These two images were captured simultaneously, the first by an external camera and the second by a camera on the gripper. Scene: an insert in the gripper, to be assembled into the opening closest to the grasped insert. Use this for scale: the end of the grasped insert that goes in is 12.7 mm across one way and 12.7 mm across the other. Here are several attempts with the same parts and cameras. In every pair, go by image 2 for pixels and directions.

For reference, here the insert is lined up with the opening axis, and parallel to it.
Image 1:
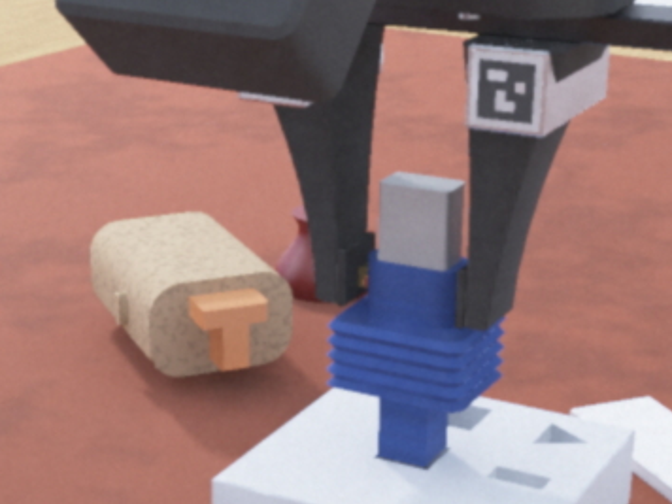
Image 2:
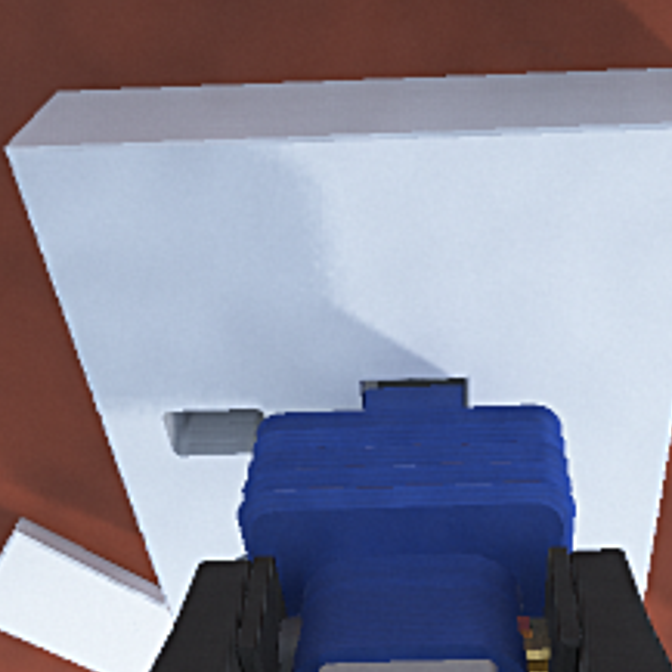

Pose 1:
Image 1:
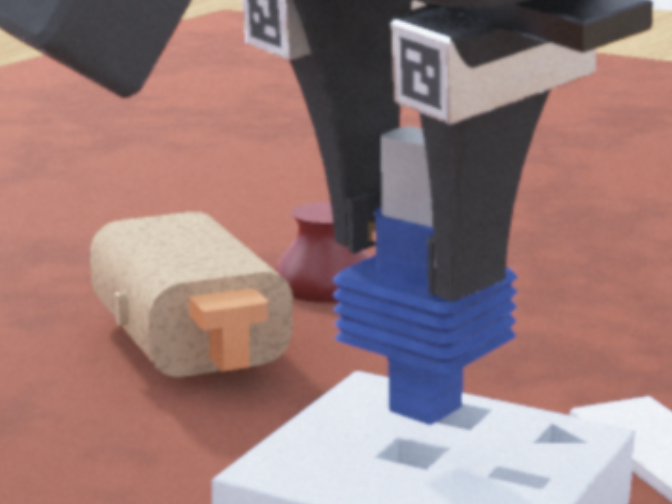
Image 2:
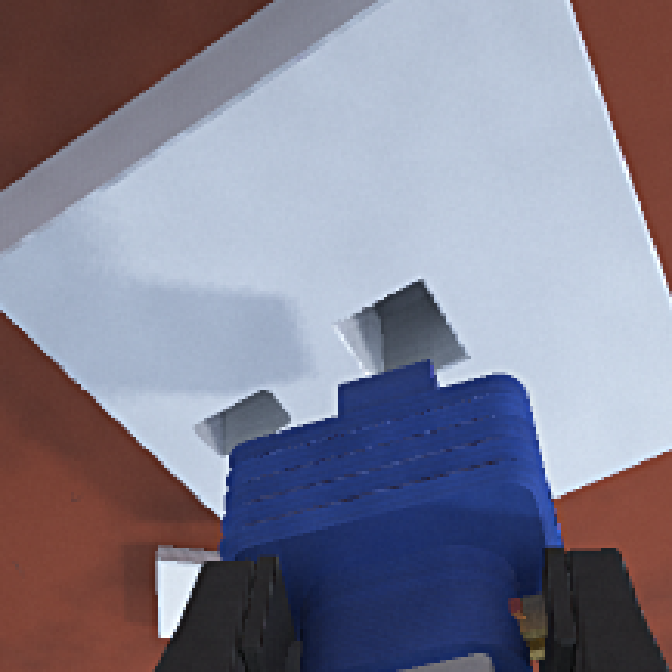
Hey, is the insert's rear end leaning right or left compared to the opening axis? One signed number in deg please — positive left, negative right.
0
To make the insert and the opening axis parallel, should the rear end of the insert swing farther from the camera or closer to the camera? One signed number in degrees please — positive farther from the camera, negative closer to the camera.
3
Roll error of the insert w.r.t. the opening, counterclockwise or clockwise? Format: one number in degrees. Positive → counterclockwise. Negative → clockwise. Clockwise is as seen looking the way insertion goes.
-13
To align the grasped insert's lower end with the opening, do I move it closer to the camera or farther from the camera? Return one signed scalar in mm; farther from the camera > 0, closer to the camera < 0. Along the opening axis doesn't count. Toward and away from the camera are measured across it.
-3
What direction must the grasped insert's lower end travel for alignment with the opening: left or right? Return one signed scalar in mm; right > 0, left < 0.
1

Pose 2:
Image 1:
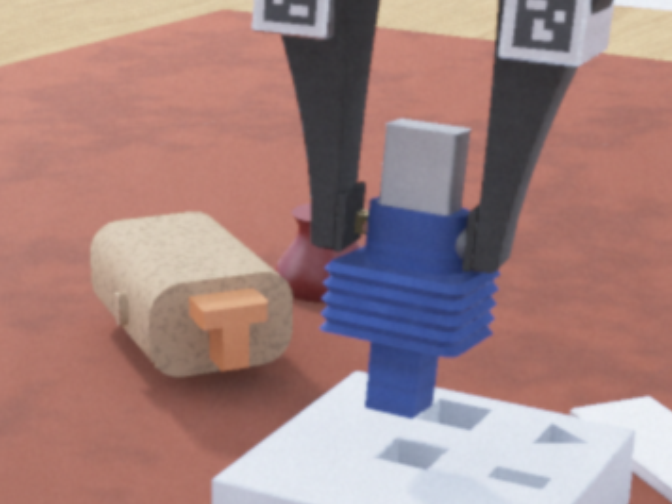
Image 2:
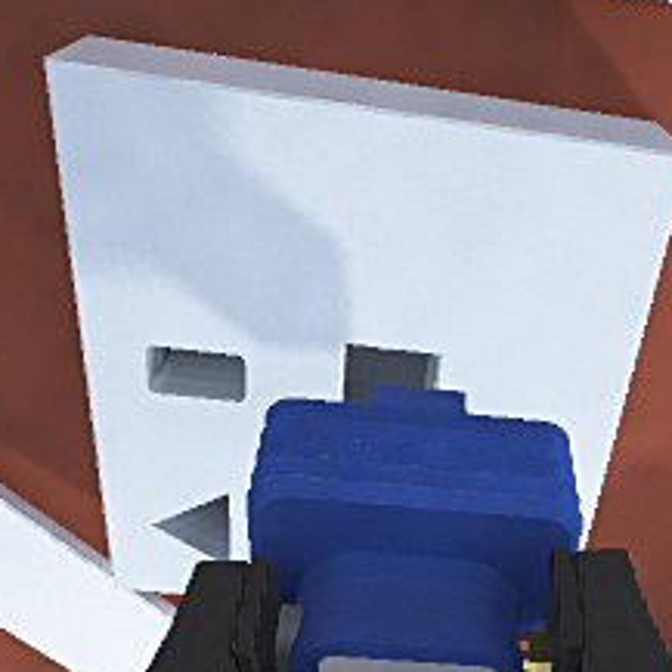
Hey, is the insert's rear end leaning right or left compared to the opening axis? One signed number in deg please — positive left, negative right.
2
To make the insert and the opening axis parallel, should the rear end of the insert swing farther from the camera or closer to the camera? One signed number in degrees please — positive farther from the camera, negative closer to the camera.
-6
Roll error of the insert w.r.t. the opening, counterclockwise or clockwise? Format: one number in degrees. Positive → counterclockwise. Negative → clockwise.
2
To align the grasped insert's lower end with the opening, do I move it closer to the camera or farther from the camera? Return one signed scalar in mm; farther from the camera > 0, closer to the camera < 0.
1
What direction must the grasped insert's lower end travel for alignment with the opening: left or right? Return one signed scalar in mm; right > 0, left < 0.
-4

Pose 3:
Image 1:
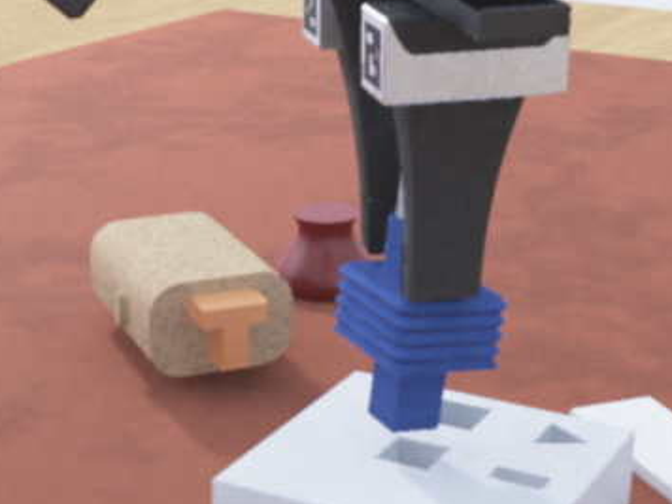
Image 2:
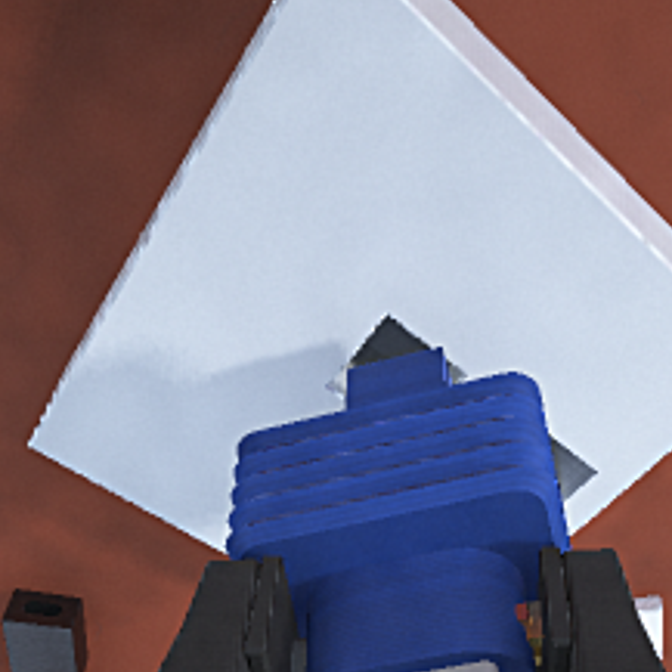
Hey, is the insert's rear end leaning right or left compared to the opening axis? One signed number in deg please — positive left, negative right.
-2
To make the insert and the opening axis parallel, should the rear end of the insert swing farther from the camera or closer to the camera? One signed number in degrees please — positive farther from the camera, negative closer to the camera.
-6
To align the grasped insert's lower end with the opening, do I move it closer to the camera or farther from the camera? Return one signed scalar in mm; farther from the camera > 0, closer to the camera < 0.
2
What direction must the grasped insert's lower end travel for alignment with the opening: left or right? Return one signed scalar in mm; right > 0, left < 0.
-2

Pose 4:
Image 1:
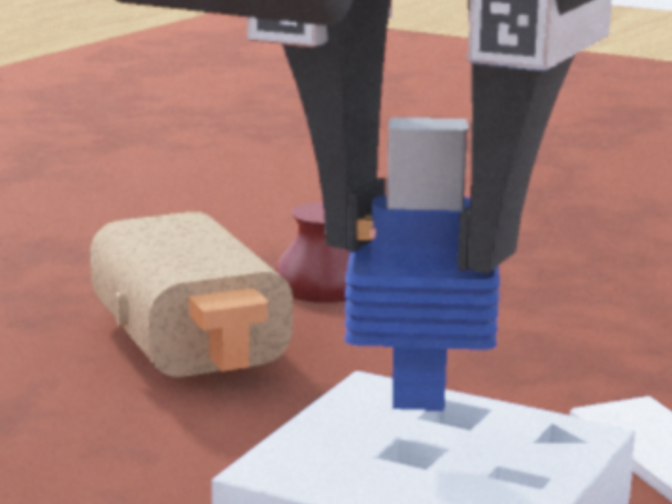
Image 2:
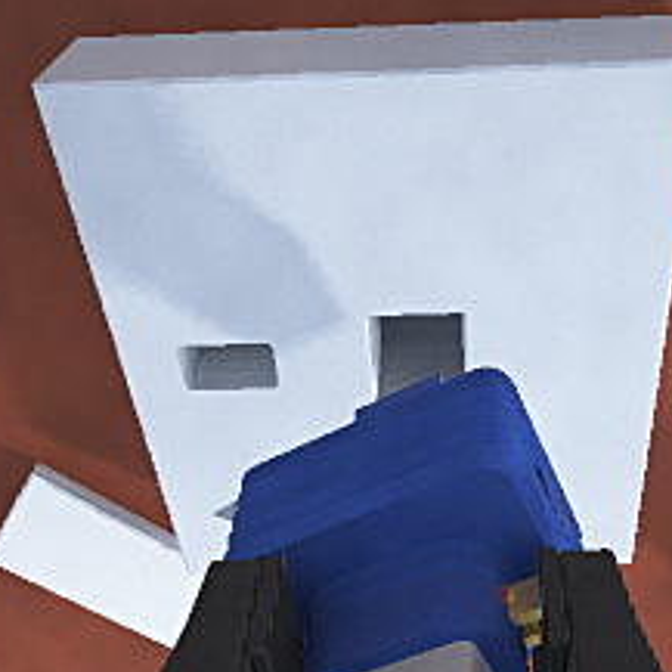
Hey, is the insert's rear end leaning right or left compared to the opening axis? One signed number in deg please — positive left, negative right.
0
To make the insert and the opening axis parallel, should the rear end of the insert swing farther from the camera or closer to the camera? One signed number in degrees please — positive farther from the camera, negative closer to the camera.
0
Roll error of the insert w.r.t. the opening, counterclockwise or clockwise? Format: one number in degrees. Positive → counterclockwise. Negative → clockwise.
23
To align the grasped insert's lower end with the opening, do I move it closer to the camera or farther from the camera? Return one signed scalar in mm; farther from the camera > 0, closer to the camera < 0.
-3
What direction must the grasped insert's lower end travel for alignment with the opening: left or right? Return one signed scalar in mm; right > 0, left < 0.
0
